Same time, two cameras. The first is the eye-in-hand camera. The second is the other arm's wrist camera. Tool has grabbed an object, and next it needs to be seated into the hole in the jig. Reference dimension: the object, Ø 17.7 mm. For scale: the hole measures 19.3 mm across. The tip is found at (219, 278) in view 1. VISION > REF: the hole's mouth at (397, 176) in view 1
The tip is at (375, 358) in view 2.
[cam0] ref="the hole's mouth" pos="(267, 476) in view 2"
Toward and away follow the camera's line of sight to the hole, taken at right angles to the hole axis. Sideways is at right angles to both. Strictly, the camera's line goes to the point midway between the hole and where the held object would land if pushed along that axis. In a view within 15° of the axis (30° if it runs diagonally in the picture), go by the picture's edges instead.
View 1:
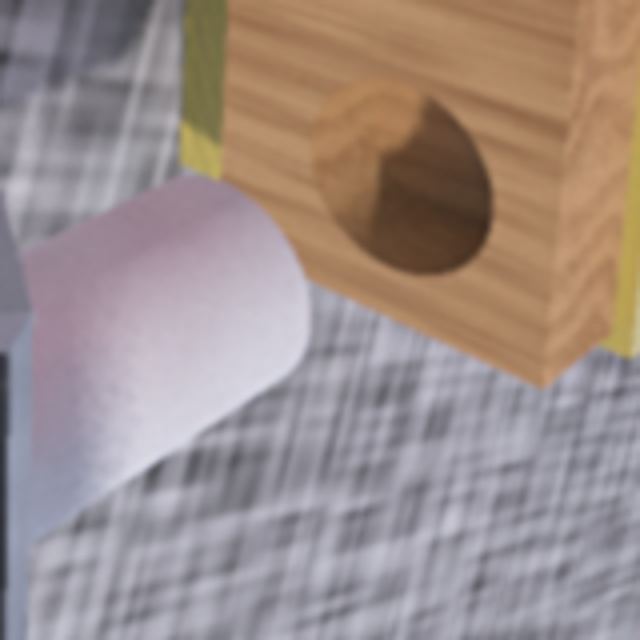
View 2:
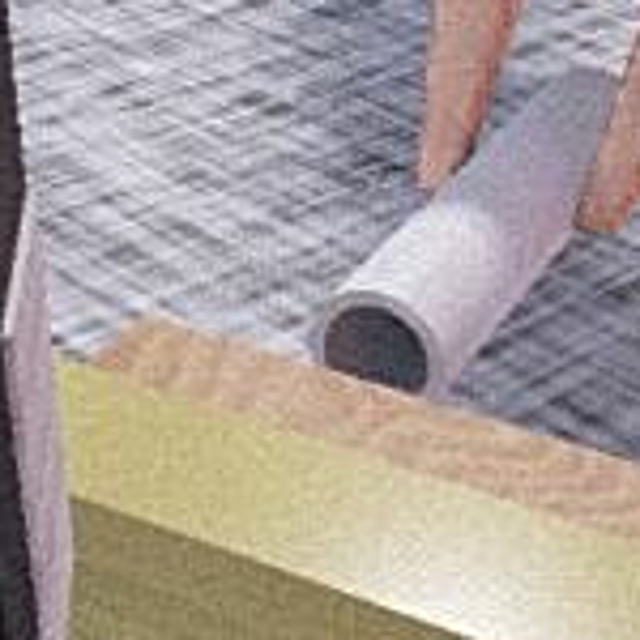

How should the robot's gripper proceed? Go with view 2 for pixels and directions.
It's lined up and straight, so push it straight in.
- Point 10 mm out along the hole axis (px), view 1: (338, 210)
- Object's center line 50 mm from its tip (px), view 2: (522, 197)
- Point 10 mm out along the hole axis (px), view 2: (309, 430)
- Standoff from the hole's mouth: 2.8 cm
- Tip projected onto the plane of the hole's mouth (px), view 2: (267, 476)
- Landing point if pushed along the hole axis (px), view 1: (396, 177)
